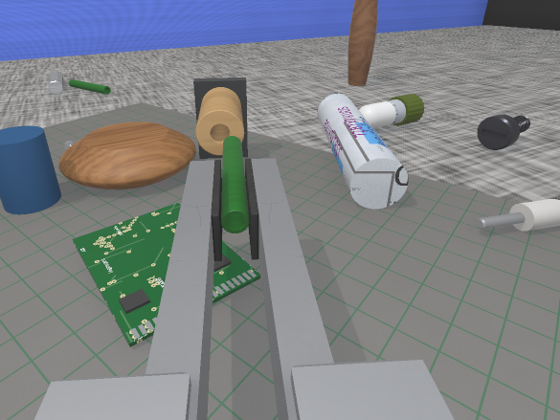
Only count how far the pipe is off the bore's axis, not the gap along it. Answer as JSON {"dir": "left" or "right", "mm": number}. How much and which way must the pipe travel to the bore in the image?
{"dir": "left", "mm": 4.9}

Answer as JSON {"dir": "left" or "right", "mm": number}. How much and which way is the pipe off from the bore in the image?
{"dir": "right", "mm": 4.9}
